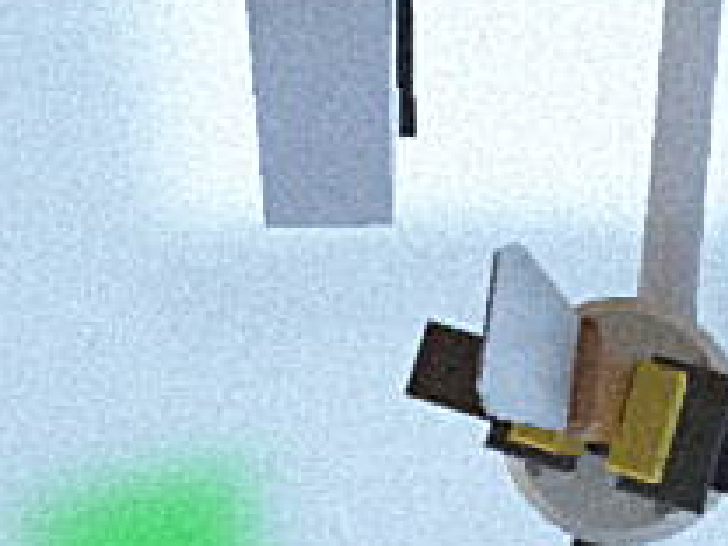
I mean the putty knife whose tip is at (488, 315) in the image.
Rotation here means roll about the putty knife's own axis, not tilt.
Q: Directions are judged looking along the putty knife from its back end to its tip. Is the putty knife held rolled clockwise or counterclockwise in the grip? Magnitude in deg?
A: 9 degrees clockwise
